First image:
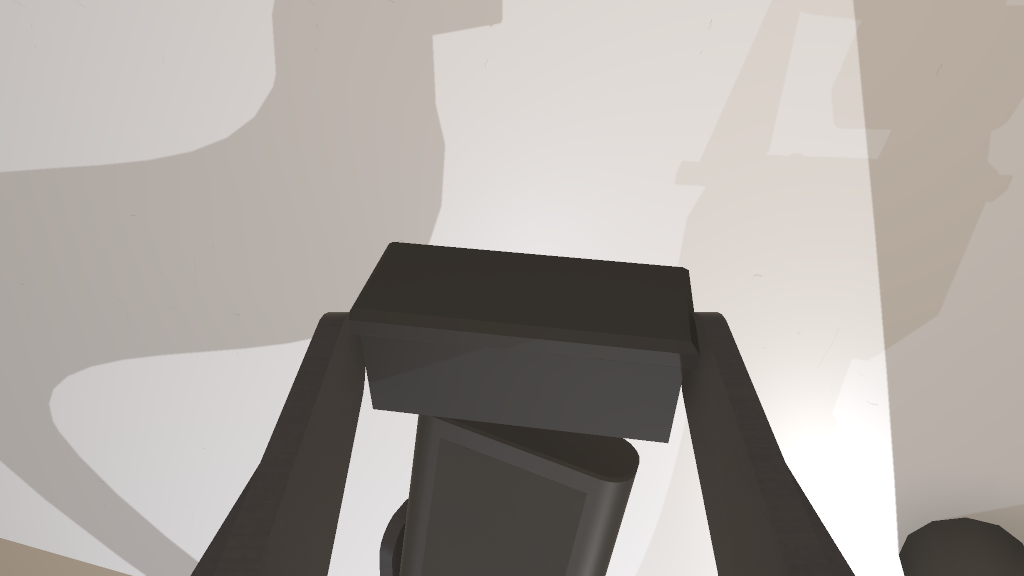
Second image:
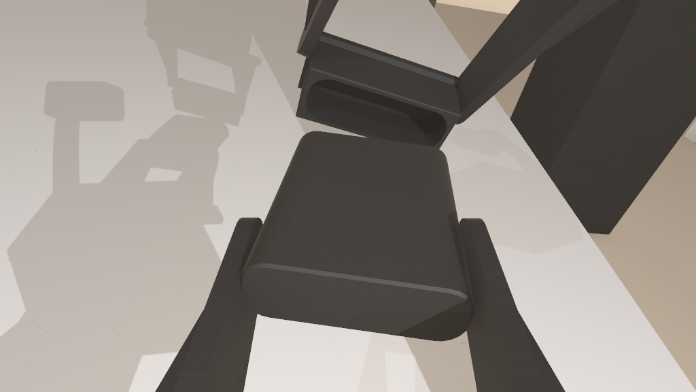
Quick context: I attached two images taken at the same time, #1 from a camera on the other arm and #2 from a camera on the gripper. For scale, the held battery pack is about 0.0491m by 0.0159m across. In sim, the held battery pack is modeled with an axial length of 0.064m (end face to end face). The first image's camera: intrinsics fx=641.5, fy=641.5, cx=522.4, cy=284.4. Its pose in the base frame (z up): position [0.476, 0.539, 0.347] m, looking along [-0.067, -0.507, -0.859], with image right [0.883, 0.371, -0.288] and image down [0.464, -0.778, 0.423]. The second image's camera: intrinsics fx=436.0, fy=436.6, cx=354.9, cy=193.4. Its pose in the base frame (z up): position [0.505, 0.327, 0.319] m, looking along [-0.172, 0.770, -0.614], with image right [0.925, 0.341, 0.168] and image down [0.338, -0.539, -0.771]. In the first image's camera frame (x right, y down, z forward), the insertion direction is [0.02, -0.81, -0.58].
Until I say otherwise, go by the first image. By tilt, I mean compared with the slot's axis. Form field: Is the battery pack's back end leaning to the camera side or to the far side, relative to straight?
The back end leans 12° to the camera side.
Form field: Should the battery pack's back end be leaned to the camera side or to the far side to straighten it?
The back end should be leaned 12° to the far side.
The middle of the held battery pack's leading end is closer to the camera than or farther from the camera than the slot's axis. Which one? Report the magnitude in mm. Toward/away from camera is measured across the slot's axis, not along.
farther, 5.3 mm
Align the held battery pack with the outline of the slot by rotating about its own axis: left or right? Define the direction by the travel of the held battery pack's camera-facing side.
right
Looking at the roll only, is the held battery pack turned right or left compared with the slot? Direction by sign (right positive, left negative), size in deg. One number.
-13
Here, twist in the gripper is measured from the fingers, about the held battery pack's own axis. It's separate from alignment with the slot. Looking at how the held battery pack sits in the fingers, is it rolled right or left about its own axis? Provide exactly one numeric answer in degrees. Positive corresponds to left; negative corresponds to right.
-6
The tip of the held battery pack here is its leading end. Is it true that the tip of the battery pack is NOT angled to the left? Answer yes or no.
yes
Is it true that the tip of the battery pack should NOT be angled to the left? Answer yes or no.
no
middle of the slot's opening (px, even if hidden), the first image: (524, 387)
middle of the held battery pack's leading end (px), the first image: (528, 424)
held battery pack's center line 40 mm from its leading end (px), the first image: (500, 559)
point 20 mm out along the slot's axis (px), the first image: (523, 455)
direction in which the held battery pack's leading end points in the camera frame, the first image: [0.16, -0.90, -0.40]
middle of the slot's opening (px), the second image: (377, 116)
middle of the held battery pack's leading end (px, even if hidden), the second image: (371, 159)
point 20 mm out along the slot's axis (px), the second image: (376, 154)
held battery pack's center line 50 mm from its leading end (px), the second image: (360, 260)
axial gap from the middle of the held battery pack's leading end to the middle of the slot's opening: 16.5 mm
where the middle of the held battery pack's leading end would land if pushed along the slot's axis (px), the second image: (372, 128)
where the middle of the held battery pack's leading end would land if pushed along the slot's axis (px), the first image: (529, 368)
